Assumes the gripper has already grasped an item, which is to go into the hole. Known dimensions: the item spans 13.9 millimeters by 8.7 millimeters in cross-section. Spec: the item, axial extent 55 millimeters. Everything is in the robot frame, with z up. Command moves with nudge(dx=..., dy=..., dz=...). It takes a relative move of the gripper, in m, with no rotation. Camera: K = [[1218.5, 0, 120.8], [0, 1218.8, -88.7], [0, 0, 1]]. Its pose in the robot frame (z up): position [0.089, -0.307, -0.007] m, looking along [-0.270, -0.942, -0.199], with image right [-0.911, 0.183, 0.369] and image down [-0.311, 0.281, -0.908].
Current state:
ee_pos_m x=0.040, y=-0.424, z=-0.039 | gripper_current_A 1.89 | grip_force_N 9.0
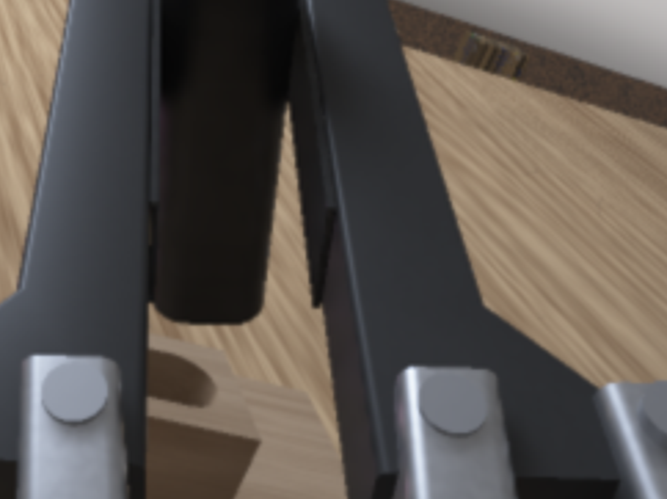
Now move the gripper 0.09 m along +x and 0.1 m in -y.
nudge(dx=0.090, dy=-0.100, dz=0.000)
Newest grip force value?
9.0 N
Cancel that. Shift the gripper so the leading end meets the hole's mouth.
nudge(dx=-0.001, dy=-0.005, dz=-0.015)
